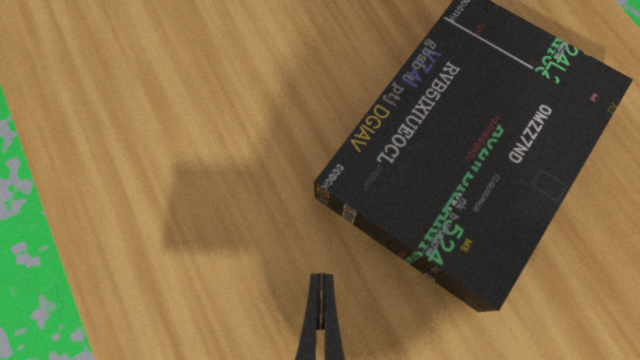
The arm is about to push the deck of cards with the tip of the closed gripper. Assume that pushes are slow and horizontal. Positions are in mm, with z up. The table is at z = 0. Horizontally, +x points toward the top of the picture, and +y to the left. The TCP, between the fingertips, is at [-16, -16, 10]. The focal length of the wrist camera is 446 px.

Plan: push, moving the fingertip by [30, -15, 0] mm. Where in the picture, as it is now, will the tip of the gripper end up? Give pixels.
[366, 186]

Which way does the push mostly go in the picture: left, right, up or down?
up

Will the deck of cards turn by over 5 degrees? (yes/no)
yes
